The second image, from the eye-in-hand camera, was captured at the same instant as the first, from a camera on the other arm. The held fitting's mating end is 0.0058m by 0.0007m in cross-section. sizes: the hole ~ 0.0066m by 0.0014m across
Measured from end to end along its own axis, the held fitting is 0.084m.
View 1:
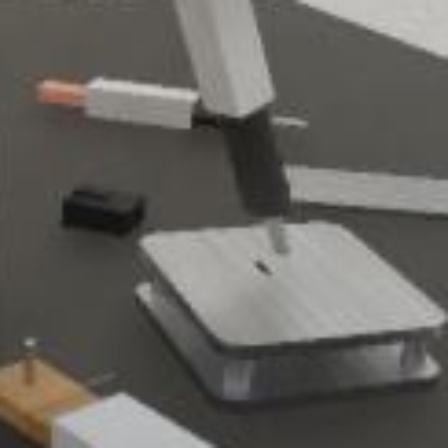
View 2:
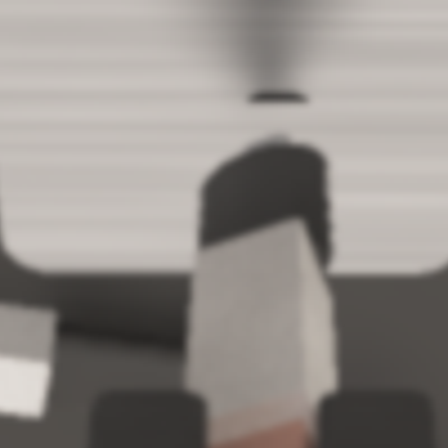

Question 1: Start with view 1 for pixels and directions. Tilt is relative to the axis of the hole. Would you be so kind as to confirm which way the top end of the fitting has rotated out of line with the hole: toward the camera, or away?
Toward
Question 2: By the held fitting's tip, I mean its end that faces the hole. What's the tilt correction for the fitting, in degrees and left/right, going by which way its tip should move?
18° left
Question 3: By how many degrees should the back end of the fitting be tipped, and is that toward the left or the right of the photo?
18°, toward the right.
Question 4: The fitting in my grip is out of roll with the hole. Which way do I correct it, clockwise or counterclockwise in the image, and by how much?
Clockwise, by 20°.
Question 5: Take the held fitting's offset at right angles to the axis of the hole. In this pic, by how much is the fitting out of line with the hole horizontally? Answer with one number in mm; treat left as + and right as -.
-3.4 mm
